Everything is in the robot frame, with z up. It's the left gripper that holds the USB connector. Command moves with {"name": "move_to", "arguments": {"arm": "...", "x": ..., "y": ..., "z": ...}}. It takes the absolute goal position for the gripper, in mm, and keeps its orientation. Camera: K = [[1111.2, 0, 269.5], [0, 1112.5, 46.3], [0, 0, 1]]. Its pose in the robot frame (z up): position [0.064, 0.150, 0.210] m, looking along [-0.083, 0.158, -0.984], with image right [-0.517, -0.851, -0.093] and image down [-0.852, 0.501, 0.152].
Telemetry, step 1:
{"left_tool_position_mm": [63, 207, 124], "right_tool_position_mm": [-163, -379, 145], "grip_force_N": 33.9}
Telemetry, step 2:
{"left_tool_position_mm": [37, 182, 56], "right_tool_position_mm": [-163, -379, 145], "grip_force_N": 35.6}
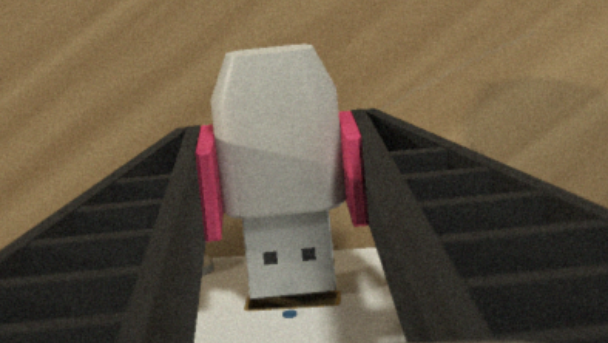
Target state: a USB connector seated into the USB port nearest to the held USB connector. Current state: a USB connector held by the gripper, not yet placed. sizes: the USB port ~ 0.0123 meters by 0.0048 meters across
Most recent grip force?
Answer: 35.6 N
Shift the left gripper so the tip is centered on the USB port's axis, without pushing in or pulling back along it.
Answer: {"name": "move_to", "arguments": {"arm": "left", "x": 37, "y": 182, "z": 57}}
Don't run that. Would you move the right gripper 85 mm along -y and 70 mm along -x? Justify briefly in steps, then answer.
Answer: Now at [-163, -379, 145]
Move by [-70, -85, 0]
x: -163 - 70 = -233
y: -379 - 85 = -464
z: 145 + 0 = 145
Answer: {"name": "move_to", "arguments": {"arm": "right", "x": -233, "y": -464, "z": 145}}
